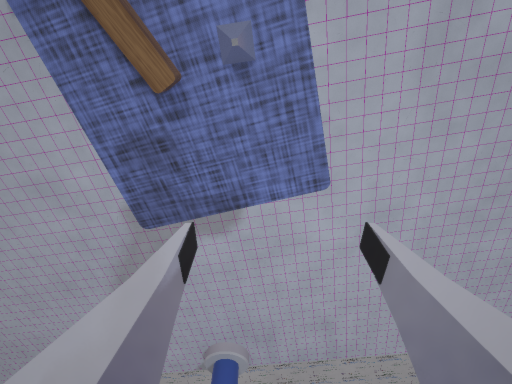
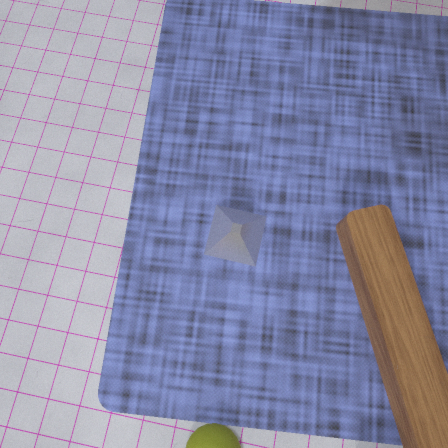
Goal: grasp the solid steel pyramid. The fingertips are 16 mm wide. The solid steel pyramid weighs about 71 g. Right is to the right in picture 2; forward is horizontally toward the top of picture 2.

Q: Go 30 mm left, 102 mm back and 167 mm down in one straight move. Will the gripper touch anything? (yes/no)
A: no
